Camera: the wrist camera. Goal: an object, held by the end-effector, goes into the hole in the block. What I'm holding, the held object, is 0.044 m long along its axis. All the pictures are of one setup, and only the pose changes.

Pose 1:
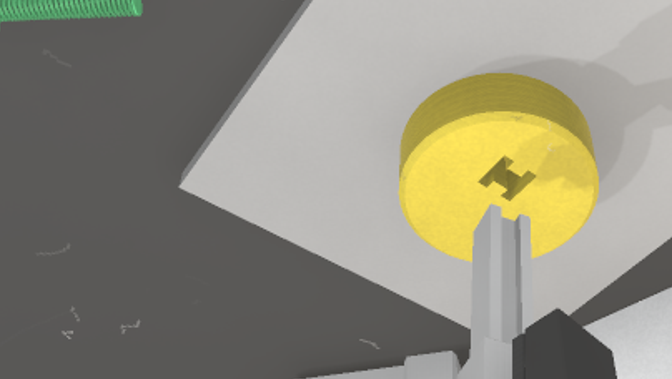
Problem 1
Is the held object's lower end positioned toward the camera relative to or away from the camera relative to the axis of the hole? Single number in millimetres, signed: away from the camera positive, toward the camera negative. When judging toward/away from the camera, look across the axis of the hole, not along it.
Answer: +1
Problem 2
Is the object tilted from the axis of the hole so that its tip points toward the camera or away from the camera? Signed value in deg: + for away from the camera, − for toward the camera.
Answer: 0
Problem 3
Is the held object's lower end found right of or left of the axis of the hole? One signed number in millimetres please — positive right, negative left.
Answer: -2
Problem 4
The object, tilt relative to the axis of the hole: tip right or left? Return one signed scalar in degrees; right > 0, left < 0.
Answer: +3
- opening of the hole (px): [507, 179]
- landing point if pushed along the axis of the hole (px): [498, 182]

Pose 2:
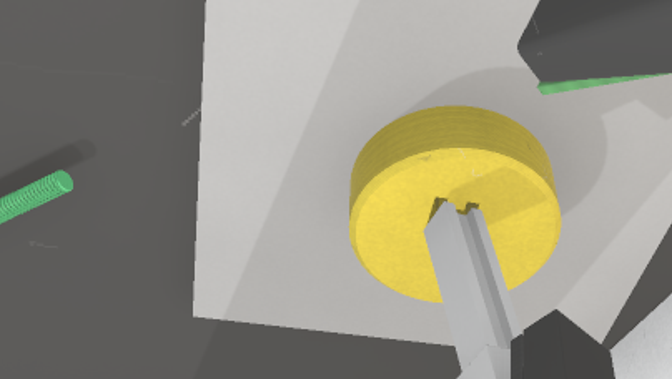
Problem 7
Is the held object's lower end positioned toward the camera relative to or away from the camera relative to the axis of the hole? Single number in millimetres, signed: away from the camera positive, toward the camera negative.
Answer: 0
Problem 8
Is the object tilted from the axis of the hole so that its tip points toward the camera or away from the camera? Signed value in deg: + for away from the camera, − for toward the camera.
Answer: -6
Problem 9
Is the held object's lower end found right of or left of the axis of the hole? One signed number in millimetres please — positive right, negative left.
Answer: 0
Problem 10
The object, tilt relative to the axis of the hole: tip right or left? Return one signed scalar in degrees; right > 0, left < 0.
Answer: -9
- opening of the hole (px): [452, 216]
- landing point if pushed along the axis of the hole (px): [452, 216]

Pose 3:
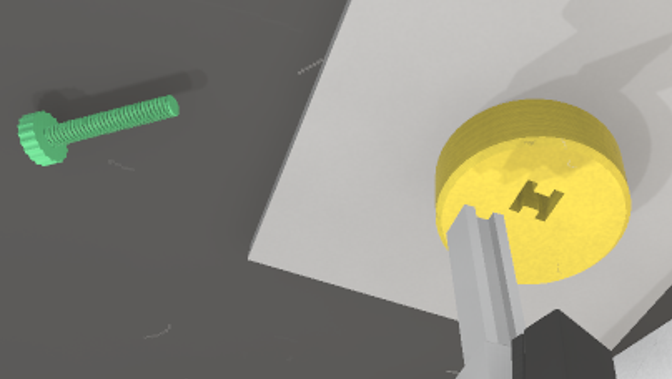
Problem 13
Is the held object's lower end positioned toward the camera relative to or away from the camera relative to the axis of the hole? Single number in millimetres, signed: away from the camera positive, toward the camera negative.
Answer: -6
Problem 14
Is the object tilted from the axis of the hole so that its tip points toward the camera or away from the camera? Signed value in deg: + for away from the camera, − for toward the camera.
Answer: -3
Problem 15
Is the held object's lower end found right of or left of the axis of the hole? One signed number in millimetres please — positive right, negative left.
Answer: -12
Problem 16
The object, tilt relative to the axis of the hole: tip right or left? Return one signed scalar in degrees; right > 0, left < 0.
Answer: -5
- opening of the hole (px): [536, 201]
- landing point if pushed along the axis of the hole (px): [472, 183]

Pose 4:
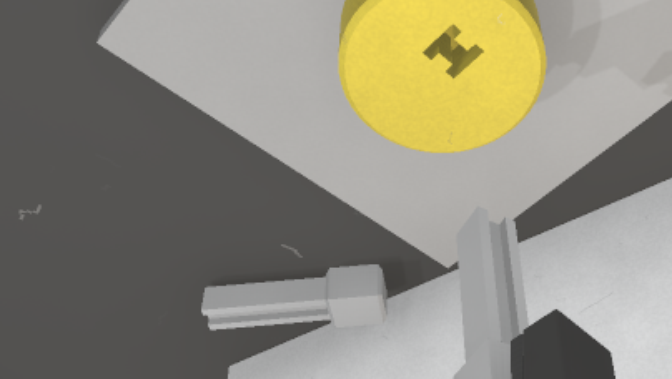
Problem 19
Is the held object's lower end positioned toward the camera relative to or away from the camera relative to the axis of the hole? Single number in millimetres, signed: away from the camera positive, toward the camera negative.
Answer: +19
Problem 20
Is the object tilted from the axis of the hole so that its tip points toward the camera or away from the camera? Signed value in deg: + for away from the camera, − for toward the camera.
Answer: 0
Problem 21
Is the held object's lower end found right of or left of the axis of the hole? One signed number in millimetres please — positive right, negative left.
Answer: +3
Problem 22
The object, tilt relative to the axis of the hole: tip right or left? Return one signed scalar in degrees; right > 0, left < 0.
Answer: 0
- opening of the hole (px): [453, 52]
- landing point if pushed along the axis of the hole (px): [476, 137]

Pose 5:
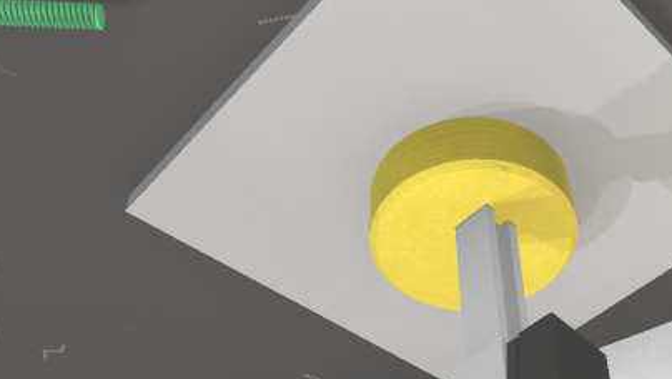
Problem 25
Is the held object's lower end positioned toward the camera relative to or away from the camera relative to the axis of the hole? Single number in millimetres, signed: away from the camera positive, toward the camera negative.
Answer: 0
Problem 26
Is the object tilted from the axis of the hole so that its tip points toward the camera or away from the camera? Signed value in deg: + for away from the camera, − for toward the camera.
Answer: 0
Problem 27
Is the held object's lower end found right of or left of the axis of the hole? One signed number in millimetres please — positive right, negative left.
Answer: 0
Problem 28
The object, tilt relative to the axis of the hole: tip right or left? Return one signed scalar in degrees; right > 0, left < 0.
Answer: 0
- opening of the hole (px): [485, 227]
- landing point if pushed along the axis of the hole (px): [485, 227]

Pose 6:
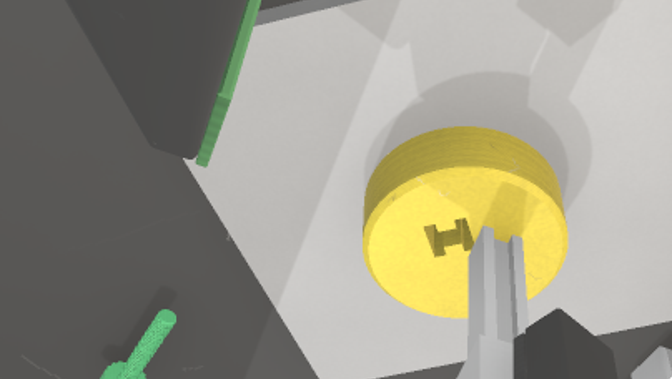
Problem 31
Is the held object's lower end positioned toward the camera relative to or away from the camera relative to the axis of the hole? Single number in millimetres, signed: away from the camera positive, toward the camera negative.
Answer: +2
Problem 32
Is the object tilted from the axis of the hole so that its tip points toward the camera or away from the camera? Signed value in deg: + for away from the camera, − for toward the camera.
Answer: +7
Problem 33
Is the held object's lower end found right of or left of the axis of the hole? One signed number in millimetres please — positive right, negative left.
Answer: +8
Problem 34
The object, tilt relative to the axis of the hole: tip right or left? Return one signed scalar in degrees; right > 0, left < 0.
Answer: +2
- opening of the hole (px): [450, 237]
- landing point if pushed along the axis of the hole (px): [494, 244]

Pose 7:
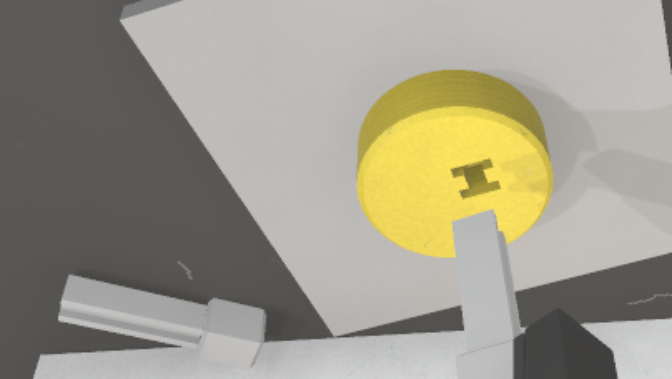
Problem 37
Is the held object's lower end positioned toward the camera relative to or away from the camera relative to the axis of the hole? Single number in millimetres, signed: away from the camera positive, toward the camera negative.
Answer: -2
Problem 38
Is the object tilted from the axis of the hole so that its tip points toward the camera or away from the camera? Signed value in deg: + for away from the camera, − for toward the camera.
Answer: 0
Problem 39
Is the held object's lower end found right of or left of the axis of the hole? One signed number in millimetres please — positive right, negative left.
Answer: 0
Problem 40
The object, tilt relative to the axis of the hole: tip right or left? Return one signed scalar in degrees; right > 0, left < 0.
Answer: -1
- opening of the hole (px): [476, 179]
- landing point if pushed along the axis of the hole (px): [472, 172]
